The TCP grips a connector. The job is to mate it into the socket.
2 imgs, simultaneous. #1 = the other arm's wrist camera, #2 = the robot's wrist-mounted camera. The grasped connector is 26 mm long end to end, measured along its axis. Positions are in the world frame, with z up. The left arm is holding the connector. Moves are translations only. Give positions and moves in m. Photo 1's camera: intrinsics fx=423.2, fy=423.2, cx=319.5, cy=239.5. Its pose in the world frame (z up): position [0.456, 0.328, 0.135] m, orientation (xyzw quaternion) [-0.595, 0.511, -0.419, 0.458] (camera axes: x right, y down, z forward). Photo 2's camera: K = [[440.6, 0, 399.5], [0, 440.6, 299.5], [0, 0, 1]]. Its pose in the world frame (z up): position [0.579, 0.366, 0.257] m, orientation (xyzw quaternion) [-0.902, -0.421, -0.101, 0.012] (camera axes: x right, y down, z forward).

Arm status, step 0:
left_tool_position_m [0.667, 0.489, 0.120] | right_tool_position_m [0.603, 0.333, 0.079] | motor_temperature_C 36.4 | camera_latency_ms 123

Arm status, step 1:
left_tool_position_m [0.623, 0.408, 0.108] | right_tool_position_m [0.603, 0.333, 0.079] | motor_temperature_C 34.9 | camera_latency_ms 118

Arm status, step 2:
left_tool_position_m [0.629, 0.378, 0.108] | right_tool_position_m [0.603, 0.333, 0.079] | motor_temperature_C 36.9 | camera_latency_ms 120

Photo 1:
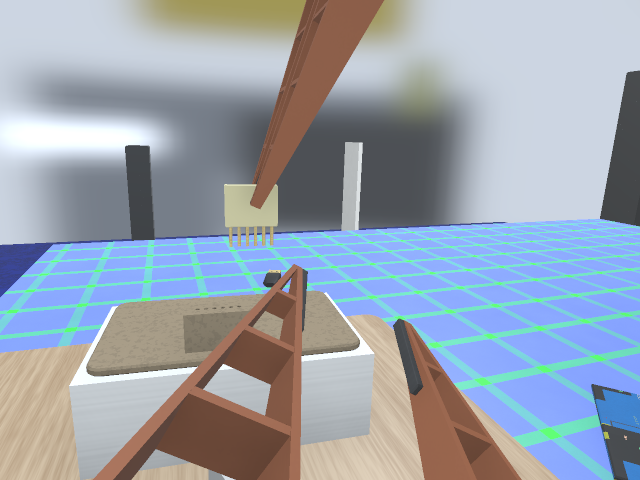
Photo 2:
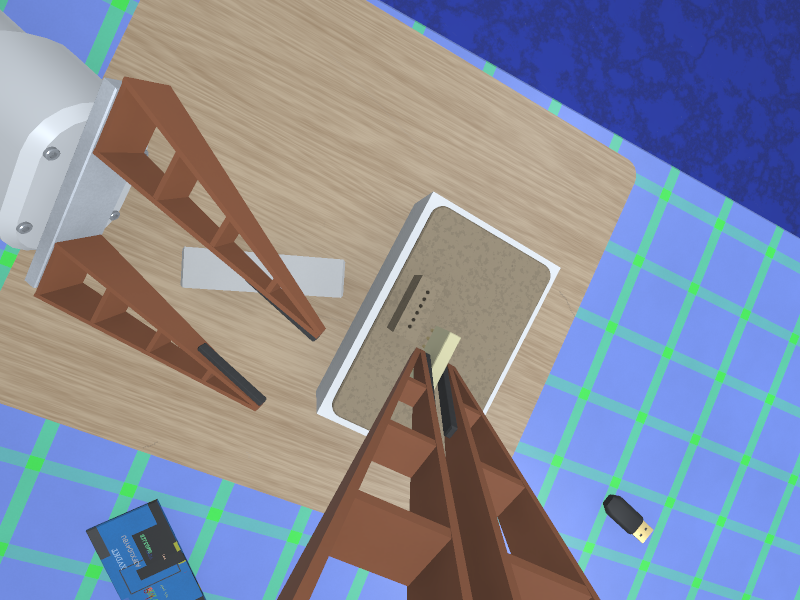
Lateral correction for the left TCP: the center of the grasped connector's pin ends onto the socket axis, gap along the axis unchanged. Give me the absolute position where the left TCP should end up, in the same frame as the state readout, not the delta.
[0.622, 0.391, 0.108]

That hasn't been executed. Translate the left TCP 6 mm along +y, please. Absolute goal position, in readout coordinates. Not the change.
[0.629, 0.384, 0.108]
